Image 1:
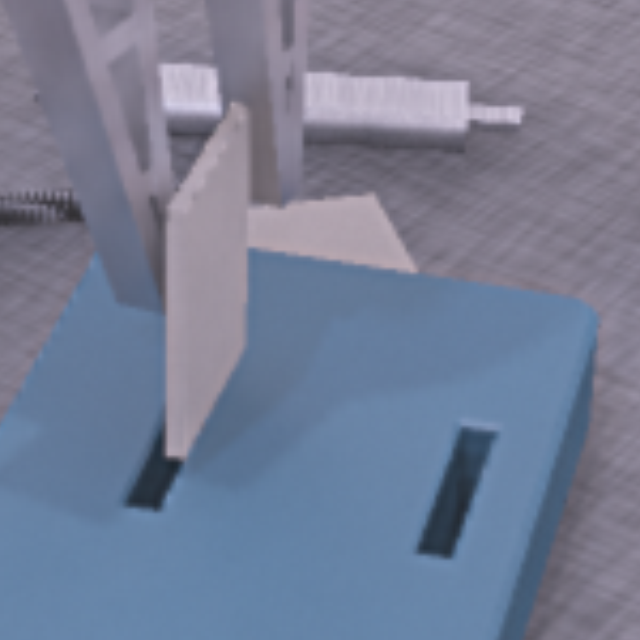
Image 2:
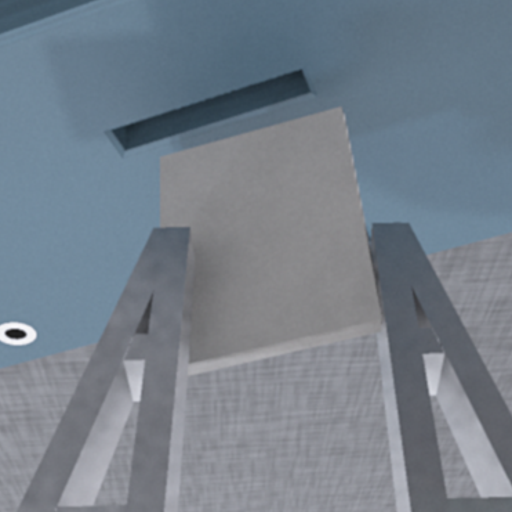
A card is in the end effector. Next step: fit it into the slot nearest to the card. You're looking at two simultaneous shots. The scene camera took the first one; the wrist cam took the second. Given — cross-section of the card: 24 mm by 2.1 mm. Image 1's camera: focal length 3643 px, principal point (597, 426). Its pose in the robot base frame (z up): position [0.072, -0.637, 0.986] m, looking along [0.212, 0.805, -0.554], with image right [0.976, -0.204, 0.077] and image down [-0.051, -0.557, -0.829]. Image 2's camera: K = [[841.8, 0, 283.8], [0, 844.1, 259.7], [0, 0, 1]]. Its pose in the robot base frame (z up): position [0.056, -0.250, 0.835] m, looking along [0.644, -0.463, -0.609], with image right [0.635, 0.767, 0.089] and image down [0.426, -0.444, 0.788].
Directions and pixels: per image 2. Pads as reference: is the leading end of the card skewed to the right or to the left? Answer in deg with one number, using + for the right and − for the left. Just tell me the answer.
-4
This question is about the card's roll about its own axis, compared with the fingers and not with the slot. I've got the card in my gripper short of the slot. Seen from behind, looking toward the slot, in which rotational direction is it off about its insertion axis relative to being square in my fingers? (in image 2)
Counter-clockwise
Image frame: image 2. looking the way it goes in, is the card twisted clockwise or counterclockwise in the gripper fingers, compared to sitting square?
counterclockwise
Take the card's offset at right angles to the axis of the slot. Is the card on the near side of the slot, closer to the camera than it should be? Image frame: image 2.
No
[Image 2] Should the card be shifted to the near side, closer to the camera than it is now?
Yes
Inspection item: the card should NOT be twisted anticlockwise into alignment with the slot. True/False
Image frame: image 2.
False
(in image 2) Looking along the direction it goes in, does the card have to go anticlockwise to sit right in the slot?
Yes
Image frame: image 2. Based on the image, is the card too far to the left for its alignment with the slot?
No
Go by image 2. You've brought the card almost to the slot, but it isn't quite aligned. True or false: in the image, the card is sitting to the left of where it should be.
False
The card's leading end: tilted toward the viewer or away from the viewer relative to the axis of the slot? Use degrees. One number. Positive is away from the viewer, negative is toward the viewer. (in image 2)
0
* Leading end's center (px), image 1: (206, 401)
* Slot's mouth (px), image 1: (172, 441)
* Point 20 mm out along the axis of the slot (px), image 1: (174, 290)
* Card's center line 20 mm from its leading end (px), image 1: (208, 249)
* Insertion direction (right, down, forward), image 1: [-0.08, 0.83, 0.55]
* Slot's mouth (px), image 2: (210, 114)
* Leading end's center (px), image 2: (251, 136)
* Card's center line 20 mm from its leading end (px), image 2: (262, 261)
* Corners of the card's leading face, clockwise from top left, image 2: (160, 155), (341, 105), (345, 117), (166, 166)
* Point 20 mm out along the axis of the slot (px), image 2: (216, 236)
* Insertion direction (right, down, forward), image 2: [-0.09, -0.79, 0.61]
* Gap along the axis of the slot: 3 mm
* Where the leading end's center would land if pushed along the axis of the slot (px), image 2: (250, 119)
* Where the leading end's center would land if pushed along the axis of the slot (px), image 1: (206, 424)
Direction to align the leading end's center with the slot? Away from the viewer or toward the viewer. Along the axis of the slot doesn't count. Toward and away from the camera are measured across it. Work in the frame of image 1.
Toward
